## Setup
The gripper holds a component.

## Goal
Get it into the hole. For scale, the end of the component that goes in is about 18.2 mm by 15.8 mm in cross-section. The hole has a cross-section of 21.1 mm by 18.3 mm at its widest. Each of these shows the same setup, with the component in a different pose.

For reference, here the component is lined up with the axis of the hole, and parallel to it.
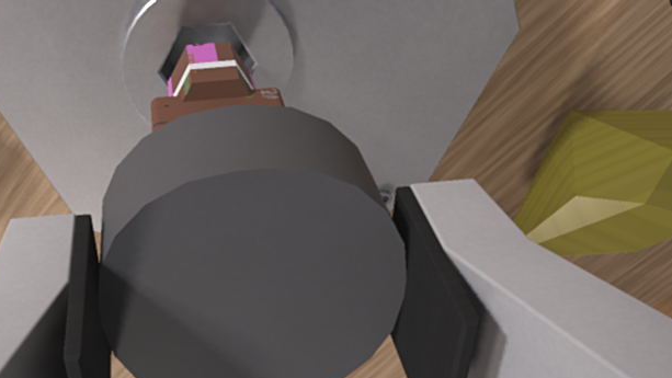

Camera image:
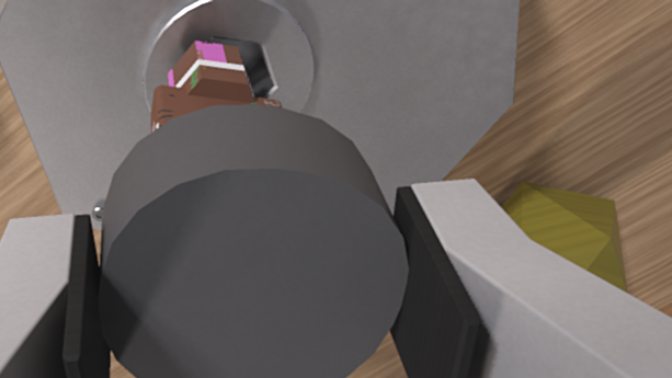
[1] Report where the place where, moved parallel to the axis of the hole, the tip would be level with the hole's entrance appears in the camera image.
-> (207, 70)

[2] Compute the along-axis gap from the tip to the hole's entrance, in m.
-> 0.003 m

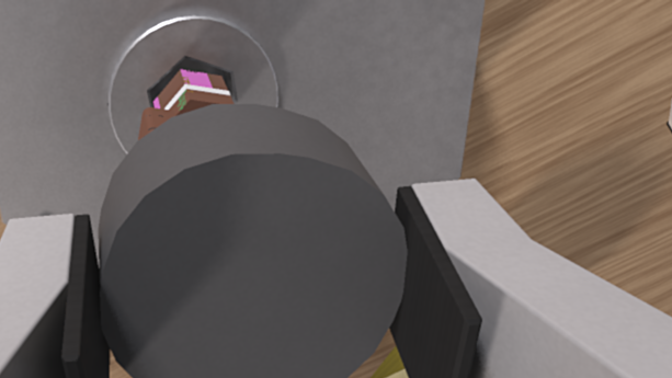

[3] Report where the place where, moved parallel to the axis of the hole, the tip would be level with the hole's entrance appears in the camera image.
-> (192, 103)

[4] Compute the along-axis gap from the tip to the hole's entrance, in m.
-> 0.002 m

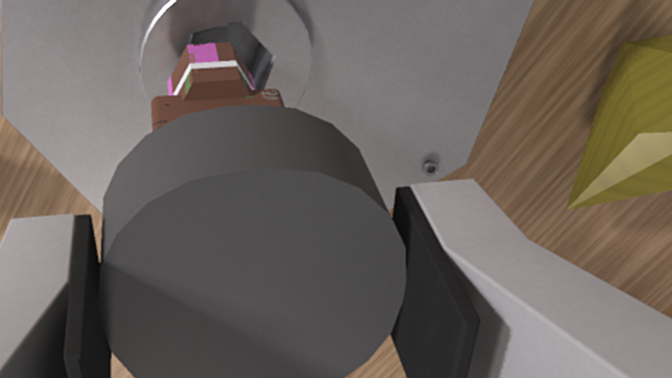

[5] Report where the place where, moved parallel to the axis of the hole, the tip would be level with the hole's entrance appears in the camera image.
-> (208, 70)

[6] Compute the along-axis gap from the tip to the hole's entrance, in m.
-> 0.003 m

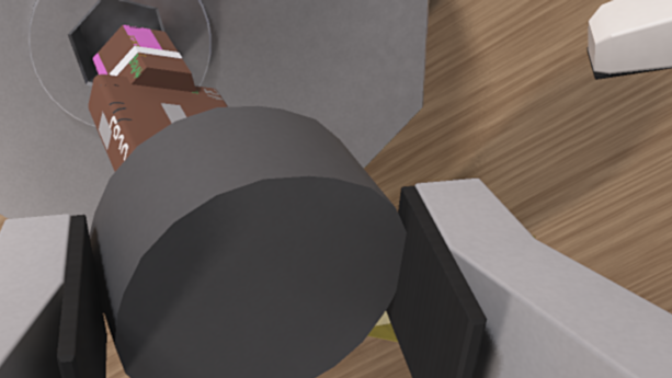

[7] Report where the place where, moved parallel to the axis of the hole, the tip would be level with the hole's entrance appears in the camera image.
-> (133, 58)

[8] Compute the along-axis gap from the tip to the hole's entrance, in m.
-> 0.002 m

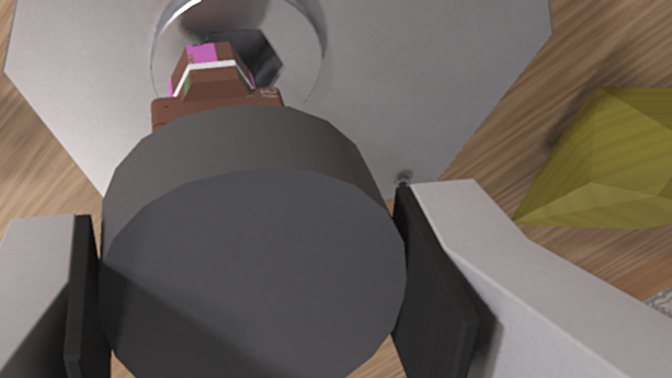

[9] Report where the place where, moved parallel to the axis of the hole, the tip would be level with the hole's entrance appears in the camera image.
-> (208, 64)

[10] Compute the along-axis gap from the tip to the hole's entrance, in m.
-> 0.005 m
